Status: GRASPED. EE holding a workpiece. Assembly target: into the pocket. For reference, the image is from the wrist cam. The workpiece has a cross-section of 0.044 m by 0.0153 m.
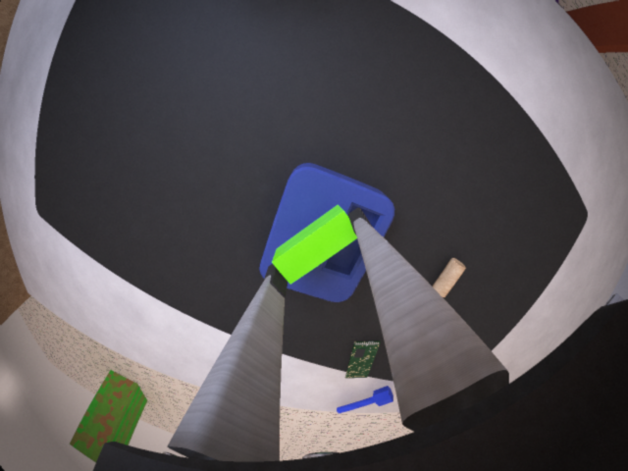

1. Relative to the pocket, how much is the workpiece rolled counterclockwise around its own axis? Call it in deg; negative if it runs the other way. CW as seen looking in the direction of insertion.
-33
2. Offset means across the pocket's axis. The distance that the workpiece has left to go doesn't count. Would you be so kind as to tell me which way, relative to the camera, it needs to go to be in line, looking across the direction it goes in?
Away from the camera
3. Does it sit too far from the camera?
No.
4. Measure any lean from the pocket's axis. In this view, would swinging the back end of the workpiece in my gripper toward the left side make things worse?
No
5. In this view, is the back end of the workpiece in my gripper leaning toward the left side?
No
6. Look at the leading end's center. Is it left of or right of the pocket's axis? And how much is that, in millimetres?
left, 21.9 mm
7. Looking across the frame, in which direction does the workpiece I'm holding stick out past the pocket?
To the left.
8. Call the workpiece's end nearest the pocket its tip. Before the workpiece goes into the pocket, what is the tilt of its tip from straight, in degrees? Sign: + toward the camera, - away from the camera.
-9°
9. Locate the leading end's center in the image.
[314, 237]
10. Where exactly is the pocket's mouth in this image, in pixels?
[351, 244]
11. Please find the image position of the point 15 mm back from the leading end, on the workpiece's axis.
[315, 244]
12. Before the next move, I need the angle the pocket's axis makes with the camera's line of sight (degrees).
28°
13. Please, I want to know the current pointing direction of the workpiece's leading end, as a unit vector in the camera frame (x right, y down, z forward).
[-0.05, -0.25, 0.97]
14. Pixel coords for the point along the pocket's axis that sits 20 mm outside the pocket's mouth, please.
[356, 259]
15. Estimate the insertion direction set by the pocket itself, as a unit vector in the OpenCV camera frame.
[0.00, -0.41, 0.91]
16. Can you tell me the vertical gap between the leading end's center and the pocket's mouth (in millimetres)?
11.3 mm
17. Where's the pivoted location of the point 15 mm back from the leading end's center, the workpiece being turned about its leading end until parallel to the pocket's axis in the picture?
[314, 249]
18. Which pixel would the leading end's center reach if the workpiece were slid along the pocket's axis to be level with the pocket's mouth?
[314, 229]
